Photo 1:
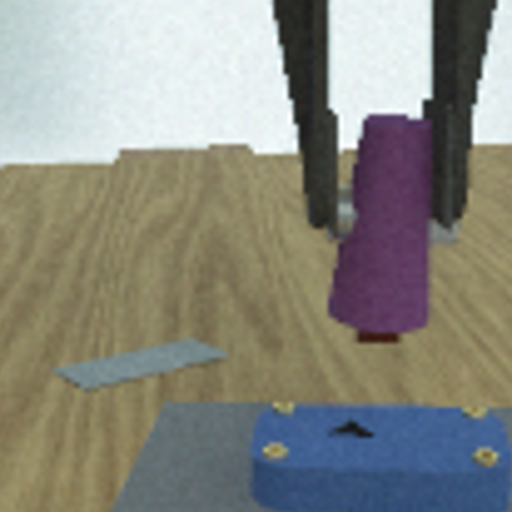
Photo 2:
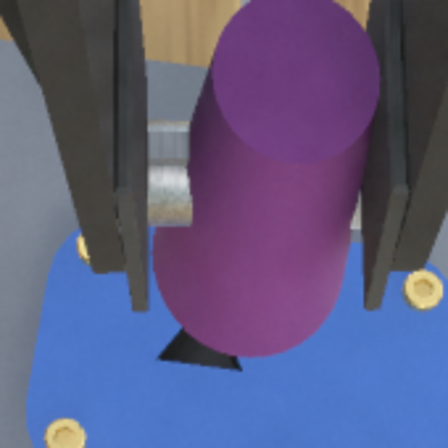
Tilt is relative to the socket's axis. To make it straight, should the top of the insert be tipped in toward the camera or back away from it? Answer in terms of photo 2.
It should be tipped 5 degrees back away from the camera.

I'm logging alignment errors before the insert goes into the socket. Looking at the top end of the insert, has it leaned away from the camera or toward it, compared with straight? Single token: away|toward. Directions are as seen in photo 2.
toward

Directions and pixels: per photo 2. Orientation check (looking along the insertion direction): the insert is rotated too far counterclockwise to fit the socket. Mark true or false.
True

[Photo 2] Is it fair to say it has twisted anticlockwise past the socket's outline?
Yes

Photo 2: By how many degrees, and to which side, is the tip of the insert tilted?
5° to the left

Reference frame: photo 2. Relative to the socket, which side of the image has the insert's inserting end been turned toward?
Left

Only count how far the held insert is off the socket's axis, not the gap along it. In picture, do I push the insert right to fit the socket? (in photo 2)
No
